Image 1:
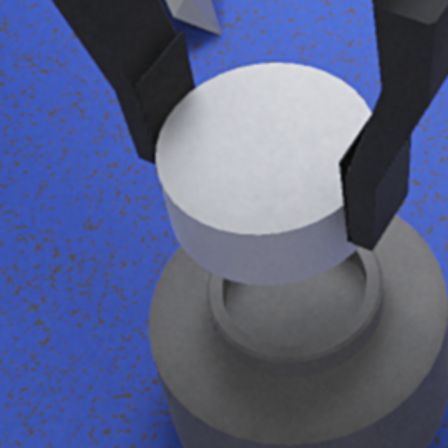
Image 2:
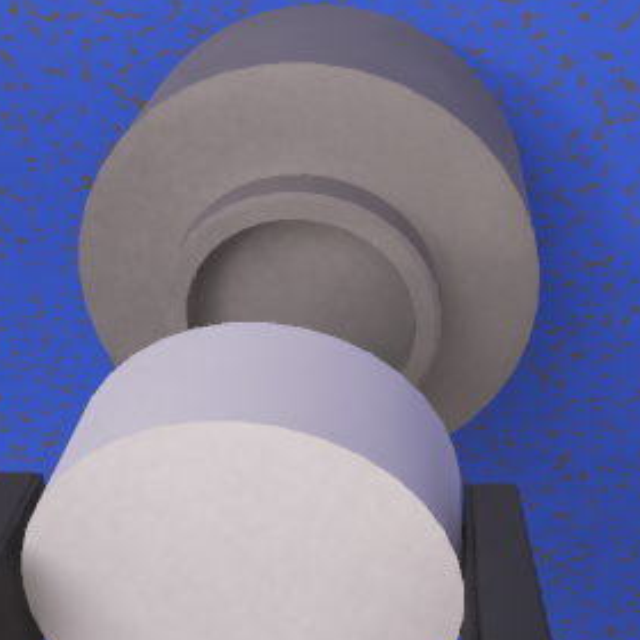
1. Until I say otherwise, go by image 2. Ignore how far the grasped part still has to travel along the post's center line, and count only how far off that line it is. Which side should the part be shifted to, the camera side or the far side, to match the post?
The camera side, 2 mm.
